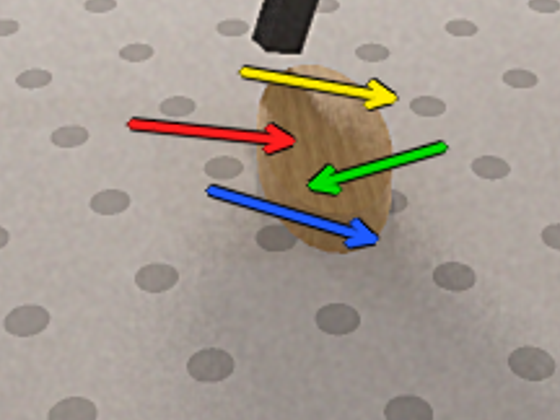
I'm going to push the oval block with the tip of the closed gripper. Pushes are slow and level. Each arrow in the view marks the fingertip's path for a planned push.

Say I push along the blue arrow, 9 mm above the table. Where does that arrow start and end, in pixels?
From (211, 190) to (372, 238)

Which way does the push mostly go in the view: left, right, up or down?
right

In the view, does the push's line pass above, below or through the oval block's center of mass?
Below it

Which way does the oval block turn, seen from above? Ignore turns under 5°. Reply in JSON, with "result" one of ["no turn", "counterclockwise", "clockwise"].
{"result": "counterclockwise"}
